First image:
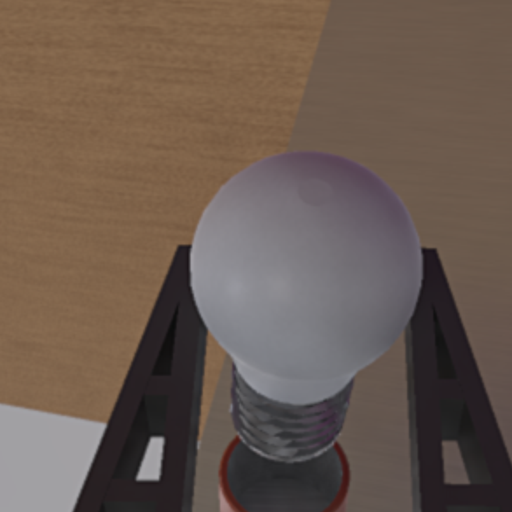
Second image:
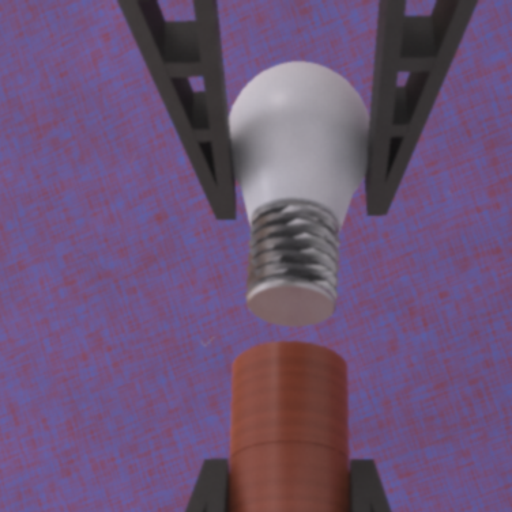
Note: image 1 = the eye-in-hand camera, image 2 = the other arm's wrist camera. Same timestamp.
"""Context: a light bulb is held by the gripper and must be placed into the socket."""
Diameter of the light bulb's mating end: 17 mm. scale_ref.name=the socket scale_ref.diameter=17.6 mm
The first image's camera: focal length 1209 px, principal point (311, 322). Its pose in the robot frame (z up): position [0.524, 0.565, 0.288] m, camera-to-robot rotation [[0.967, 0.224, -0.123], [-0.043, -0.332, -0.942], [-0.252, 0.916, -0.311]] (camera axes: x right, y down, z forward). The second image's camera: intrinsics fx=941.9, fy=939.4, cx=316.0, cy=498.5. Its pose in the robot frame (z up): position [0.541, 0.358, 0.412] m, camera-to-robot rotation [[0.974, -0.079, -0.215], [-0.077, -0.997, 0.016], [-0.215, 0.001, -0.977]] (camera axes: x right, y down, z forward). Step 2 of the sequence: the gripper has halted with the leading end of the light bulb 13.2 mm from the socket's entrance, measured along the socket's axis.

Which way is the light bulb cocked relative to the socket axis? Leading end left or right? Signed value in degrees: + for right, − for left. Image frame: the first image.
-2
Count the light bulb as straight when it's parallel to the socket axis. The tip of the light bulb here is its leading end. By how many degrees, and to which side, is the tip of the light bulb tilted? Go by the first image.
2° to the left
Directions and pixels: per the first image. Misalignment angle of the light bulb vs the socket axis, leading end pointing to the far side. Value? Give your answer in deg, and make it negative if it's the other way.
3
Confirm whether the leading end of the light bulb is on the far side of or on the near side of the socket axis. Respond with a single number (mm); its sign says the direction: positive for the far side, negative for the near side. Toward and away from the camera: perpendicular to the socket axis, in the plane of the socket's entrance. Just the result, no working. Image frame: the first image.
2.0
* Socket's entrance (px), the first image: (284, 471)
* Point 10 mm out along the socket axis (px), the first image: (286, 436)
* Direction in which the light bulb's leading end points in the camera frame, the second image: [-0.04, 0.96, -0.28]
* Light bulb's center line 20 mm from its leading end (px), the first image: (297, 336)
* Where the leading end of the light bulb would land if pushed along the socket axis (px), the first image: (285, 460)
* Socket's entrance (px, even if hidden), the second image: (290, 367)
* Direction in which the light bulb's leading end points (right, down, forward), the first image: [-0.08, 0.57, 0.82]
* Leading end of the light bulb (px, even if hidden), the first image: (288, 413)
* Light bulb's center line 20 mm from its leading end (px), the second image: (296, 210)
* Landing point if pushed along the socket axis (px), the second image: (291, 372)
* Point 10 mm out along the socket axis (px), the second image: (290, 317)
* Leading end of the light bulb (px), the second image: (291, 307)
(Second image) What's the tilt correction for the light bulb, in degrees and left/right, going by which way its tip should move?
2° right
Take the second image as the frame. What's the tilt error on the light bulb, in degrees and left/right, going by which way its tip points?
2° left
